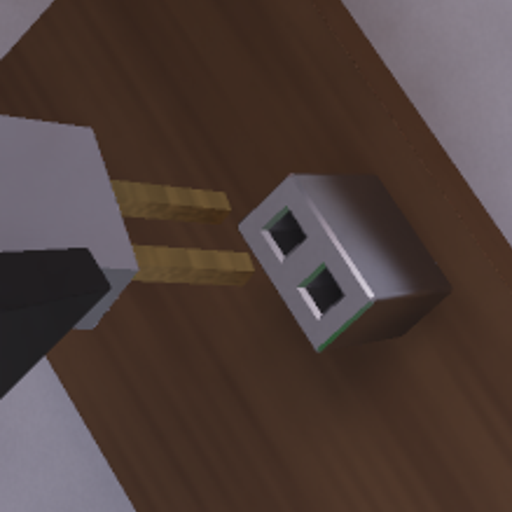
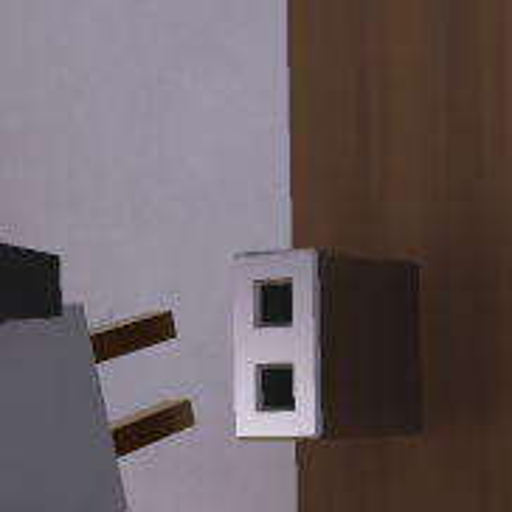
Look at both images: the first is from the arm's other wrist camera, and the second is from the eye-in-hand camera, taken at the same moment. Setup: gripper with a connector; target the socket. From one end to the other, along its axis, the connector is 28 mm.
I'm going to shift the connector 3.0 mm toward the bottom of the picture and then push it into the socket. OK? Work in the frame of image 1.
Not yet. Swing the connector's back end 7° toward the bottom of the picture and 15° toward the viewer, pivoting on its tip. Then make that move, and guide it straight in.
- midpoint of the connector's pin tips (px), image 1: [234, 238]
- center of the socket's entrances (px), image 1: [302, 262]
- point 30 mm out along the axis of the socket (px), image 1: [78, 280]
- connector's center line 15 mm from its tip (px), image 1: [89, 226]
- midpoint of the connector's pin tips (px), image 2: [171, 368]
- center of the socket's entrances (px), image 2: [273, 345]
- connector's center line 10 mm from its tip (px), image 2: [95, 396]
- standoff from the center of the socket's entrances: 10.6 mm
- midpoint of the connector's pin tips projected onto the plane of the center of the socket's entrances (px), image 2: [258, 371]
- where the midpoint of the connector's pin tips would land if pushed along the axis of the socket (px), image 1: [302, 235]

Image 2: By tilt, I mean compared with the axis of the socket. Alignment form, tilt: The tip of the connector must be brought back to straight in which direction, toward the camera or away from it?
The tip must be brought back 10° toward the camera.
